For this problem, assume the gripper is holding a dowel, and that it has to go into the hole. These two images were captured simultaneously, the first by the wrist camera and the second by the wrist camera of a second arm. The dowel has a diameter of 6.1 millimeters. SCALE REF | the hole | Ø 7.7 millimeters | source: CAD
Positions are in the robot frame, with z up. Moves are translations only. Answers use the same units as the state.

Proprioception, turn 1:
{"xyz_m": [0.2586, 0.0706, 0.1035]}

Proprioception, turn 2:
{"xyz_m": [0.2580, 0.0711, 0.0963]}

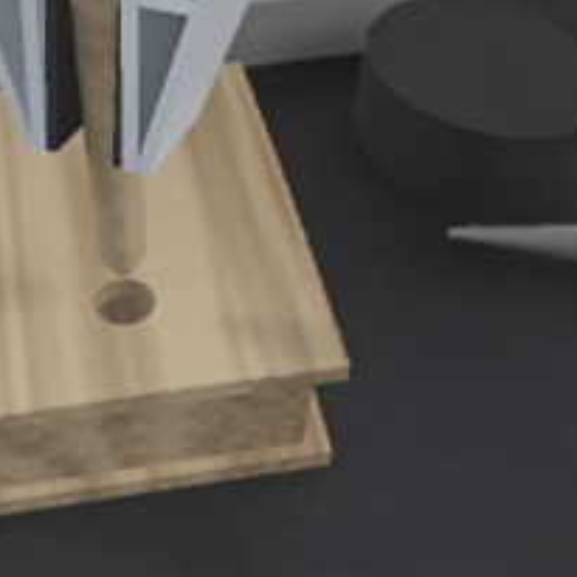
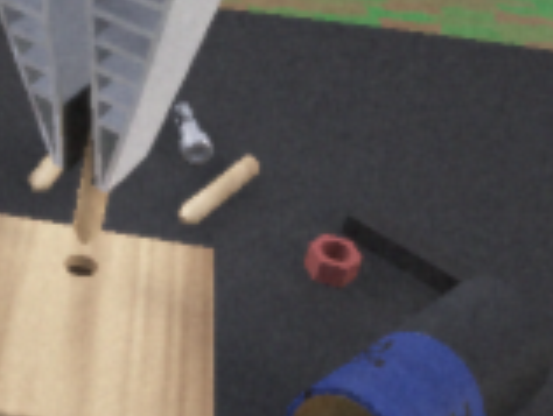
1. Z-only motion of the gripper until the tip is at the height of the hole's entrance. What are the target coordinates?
[0.2580, 0.0711, 0.0900]
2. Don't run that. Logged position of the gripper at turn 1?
[0.2586, 0.0706, 0.1035]
